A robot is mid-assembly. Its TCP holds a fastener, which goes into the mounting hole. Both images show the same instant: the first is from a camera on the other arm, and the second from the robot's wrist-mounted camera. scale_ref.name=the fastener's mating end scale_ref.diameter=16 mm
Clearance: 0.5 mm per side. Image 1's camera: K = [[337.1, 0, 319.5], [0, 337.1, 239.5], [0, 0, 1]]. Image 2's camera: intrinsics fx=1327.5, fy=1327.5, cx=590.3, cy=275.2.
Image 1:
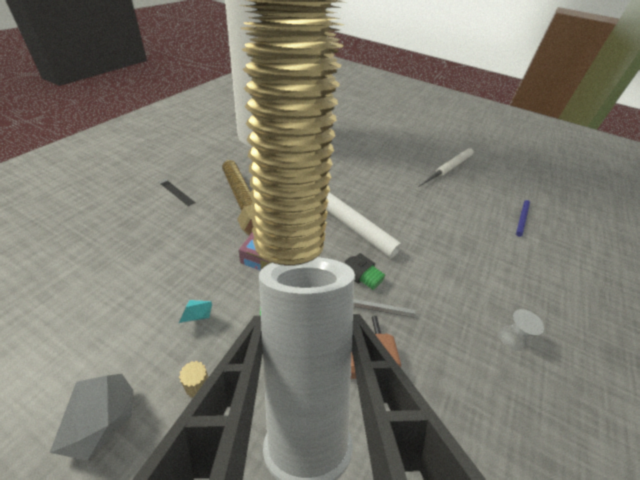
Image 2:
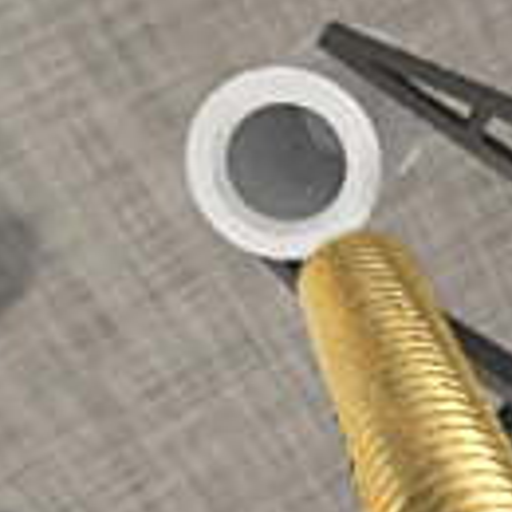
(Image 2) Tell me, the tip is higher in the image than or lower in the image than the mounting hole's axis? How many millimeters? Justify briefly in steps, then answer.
Tip at (358,281), mounting hole at (284,164)
Gap along the axis ≈ 13.6 mm
Pushed straight in, it lands at (373,257)
Its miss has a component of 92.5 px down in the image
Scale that way ≈ 7.0 px/mm
Offset = 92.5 / 7.0 = 13.2 mm
Final answer: lower, 13.2 mm

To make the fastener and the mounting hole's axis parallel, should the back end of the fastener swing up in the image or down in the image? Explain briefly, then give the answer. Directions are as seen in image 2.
Tip at (358,281)
50 mm back along its center line: (436,476)
If it were straight, that would be at (279,416)
The difference has a component of 71.9 px down in the image
At about 9.66 px/mm, that's 71.9 / 9.66 = 7.4 mm
Its back end leans asin(7.4 / 50) = 9° that way, so its tip points up in the image
Final answer: up

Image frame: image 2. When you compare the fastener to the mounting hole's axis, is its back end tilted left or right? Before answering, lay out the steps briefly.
Tip at (358,281)
50 mm back along its center line: (436,476)
If it were straight, that would be at (279,416)
The difference has a component of 149.5 px right
At about 10.36 px/mm, that's 149.5 / 10.36 = 14.4 mm
Its back end leans asin(14.4 / 50) = 17° that way, so its tip points left
Final answer: right

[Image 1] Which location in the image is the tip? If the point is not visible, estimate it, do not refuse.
(289,245)

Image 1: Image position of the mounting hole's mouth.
(306,272)

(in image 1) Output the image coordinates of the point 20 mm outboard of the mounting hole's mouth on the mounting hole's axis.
(306,203)

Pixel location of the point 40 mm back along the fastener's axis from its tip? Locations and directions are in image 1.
(292,37)

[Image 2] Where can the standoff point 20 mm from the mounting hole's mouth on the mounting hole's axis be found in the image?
(251,192)

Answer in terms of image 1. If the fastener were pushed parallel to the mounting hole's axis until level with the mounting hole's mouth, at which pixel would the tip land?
(290,300)

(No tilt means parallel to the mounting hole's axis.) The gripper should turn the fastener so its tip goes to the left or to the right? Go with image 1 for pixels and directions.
So the tip goes to the right.

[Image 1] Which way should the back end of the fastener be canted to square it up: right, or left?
It should be canted left.
